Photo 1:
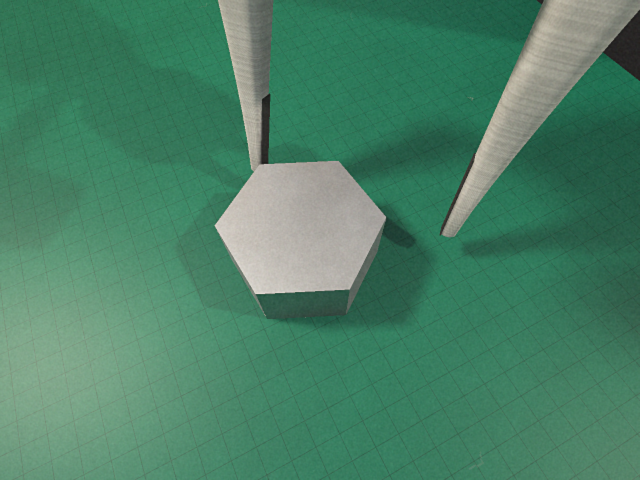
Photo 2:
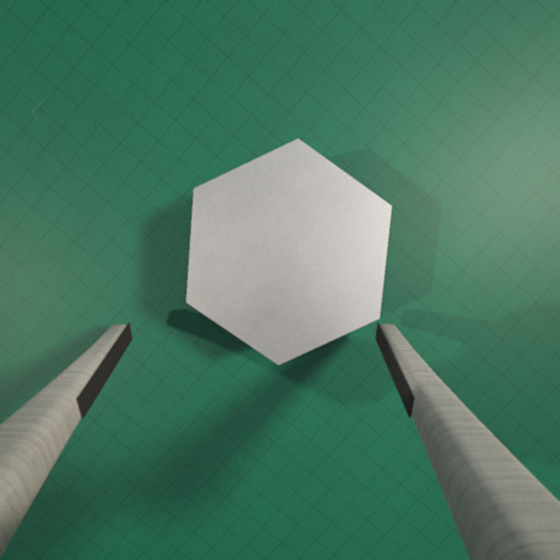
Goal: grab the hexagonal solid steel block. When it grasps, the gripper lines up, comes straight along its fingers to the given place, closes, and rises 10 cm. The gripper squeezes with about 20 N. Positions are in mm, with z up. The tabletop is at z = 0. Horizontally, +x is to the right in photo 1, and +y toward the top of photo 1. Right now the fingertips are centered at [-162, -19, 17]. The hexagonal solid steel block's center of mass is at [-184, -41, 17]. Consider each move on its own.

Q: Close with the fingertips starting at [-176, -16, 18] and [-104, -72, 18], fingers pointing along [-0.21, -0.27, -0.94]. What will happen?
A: A finger hits the hexagonal solid steel block on the way in.

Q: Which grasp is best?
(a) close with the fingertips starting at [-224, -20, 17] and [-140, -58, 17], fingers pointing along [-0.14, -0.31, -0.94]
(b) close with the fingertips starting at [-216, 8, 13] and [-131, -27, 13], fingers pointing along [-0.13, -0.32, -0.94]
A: (a)

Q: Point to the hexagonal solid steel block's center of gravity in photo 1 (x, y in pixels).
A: [302, 239]

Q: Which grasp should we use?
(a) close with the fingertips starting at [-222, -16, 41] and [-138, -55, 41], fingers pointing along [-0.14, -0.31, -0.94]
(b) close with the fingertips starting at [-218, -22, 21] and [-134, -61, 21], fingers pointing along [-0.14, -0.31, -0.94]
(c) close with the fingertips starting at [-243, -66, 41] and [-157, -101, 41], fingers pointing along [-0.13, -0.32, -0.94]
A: (b)

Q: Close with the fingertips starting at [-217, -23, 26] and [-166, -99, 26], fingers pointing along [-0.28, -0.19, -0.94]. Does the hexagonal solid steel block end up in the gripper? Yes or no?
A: No

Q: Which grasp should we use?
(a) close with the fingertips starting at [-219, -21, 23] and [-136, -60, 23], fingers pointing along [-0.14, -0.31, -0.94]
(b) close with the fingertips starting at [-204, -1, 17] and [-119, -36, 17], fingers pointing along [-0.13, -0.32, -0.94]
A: (a)

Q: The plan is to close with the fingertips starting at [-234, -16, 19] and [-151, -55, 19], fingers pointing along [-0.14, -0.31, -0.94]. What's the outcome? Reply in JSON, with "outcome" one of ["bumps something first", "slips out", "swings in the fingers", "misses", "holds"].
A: {"outcome": "holds"}

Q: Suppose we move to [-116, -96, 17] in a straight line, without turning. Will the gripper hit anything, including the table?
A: Yes.

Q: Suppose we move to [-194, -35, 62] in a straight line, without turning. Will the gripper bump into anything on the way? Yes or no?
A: No
